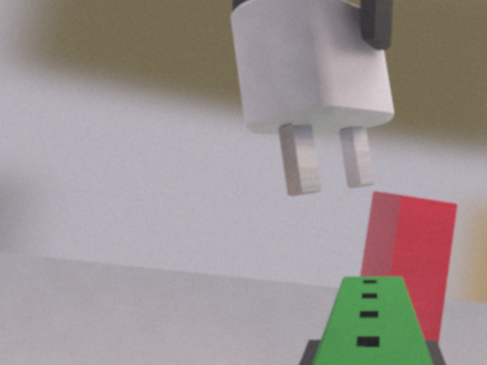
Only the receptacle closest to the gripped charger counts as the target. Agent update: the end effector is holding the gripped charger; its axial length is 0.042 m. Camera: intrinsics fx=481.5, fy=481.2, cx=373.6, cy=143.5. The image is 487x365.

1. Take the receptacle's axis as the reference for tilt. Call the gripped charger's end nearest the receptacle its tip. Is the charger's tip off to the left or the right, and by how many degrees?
The right, 9°

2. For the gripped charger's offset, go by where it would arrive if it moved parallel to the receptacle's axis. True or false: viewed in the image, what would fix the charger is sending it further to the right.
True

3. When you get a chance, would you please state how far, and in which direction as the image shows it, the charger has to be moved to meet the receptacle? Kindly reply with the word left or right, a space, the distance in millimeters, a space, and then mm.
right 7.7 mm

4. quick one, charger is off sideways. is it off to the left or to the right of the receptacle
to the left
